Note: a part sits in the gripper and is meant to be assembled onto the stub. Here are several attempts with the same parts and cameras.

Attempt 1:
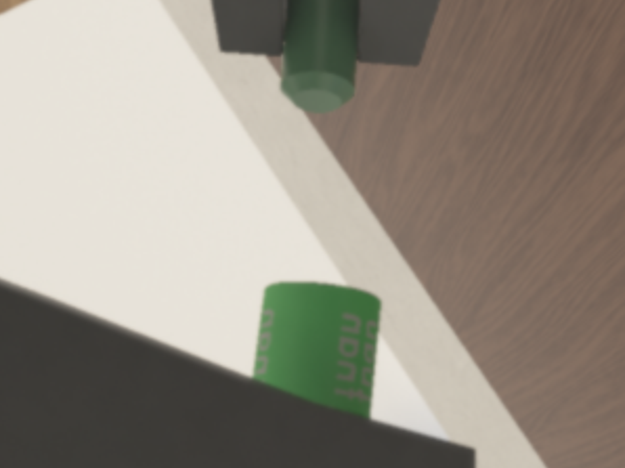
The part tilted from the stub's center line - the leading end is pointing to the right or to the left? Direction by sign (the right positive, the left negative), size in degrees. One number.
2.8
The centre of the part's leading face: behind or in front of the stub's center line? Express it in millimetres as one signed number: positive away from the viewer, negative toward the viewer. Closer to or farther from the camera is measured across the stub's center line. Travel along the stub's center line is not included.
2.4
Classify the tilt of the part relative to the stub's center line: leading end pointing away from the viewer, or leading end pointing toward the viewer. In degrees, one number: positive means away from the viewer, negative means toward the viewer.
-7.9
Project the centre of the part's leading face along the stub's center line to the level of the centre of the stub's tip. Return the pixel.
(334, 110)
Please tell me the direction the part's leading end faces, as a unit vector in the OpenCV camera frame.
[0.10, -0.91, 0.39]
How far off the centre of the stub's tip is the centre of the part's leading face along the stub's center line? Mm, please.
30.0 mm

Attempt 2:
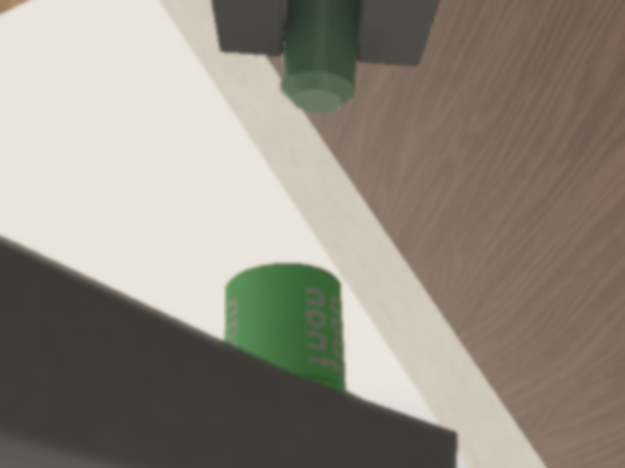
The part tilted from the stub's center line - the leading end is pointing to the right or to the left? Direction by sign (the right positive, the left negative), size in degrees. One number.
-5.5
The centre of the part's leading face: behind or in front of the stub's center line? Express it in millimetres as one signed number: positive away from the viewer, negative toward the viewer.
5.0
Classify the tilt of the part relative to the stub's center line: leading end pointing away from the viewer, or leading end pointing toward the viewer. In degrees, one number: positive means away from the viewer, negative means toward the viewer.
5.1
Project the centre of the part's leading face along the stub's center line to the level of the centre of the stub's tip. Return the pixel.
(297, 114)
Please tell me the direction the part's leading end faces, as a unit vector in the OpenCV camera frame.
[-0.06, -0.81, 0.58]
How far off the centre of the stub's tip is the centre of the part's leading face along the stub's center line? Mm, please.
28.3 mm

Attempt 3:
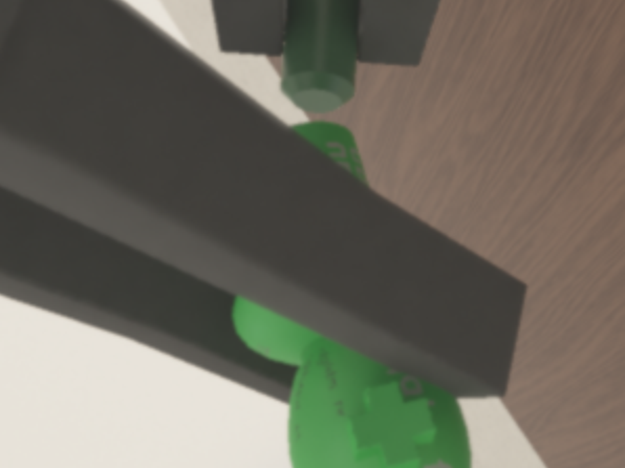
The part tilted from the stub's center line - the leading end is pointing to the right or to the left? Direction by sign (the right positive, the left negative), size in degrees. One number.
-17.5
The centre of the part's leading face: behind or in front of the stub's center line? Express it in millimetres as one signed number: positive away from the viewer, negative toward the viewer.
-3.3
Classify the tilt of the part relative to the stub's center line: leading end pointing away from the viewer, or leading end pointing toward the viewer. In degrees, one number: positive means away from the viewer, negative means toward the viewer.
4.4
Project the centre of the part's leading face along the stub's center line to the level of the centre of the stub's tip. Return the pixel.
(303, 90)
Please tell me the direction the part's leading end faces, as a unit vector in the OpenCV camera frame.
[-0.27, -0.80, 0.54]
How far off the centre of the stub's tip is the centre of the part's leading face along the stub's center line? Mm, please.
10.3 mm

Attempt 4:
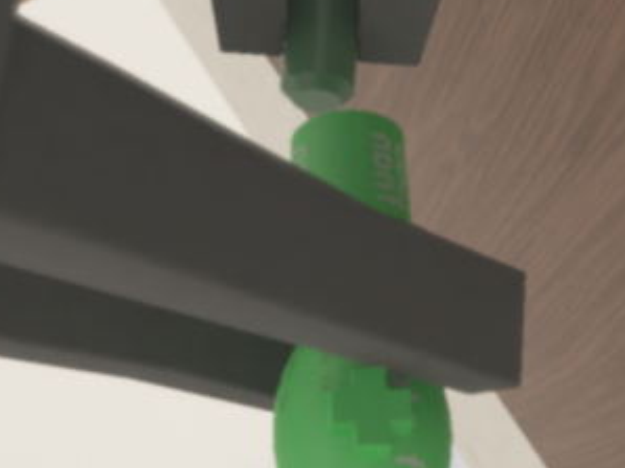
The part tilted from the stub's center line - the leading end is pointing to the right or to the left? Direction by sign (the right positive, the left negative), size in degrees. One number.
-5.2
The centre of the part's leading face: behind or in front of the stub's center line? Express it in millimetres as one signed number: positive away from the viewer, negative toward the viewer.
-2.4
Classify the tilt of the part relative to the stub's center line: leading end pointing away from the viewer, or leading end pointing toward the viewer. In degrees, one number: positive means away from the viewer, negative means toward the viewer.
6.4
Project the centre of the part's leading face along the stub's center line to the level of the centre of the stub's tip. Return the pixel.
(349, 96)
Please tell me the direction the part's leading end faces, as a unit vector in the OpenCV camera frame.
[-0.06, -0.80, 0.60]
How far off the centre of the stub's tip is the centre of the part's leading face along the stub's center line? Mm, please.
7.5 mm

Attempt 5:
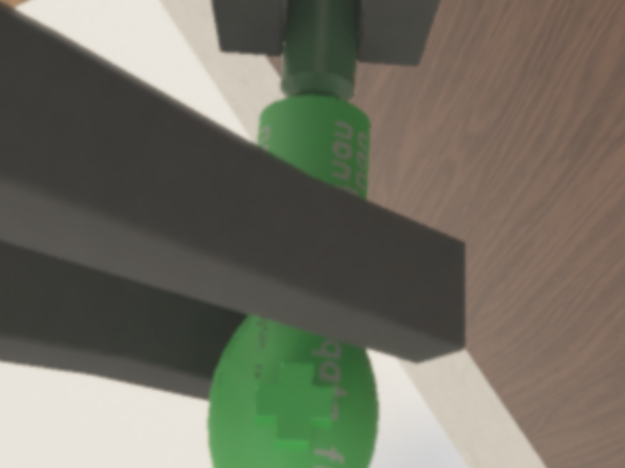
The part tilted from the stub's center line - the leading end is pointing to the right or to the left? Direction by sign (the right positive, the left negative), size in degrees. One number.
0.0
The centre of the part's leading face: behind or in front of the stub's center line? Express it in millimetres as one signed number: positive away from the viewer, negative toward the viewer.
0.0
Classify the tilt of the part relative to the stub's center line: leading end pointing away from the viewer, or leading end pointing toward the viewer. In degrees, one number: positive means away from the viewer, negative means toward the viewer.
0.0
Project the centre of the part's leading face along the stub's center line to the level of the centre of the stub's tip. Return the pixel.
(316, 101)
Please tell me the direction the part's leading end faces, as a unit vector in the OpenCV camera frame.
[0.04, -0.86, 0.52]
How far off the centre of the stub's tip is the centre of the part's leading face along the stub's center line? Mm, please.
3.3 mm

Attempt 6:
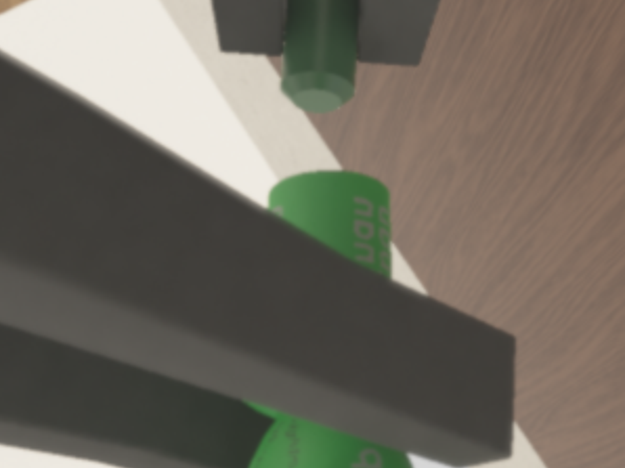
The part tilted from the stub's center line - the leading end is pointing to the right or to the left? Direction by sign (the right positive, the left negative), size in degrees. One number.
-3.9
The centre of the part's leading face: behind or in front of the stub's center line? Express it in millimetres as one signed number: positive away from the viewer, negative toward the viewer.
-9.1
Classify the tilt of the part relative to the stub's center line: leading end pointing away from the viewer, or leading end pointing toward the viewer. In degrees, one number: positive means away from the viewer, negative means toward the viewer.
-0.5
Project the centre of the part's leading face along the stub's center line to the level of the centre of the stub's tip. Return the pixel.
(336, 74)
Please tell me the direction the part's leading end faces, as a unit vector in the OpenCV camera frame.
[-0.03, -0.86, 0.50]
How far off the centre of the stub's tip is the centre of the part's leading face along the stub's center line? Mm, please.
19.3 mm

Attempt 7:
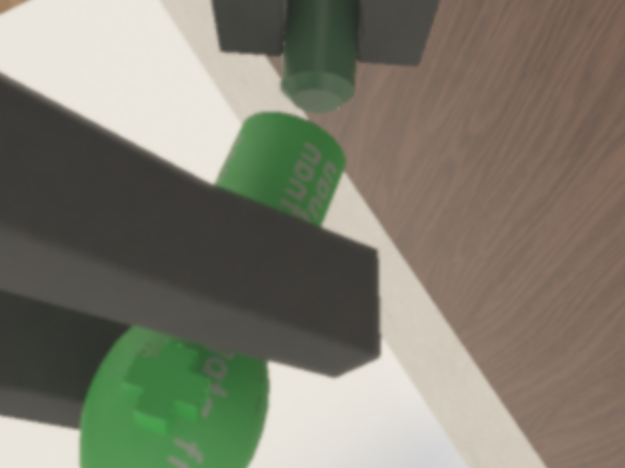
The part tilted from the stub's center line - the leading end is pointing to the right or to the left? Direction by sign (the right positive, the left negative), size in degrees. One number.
16.0
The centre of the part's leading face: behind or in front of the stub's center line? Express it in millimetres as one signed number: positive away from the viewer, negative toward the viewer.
1.2
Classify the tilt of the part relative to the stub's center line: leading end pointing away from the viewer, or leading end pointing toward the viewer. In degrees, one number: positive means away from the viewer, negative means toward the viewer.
7.9
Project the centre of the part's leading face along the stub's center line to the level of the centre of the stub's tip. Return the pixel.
(297, 103)
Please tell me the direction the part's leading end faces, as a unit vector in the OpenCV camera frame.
[0.30, -0.73, 0.62]
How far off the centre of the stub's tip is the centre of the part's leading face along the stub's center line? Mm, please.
7.3 mm

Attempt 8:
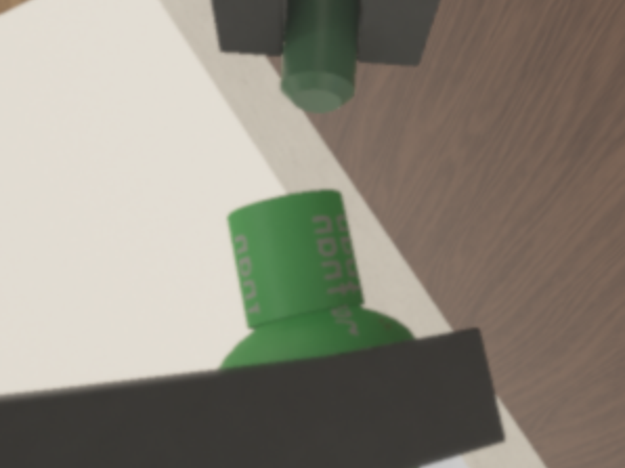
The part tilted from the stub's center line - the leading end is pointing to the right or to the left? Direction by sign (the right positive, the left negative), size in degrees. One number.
-15.8
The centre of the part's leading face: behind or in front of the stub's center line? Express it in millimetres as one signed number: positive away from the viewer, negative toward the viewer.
-1.7
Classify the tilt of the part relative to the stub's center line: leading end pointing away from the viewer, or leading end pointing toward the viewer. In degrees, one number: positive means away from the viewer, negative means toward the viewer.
-14.2
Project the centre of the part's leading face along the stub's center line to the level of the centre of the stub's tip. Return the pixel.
(293, 94)
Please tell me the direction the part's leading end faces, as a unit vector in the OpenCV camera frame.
[-0.21, -0.94, 0.26]
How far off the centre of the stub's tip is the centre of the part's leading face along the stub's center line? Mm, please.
18.1 mm
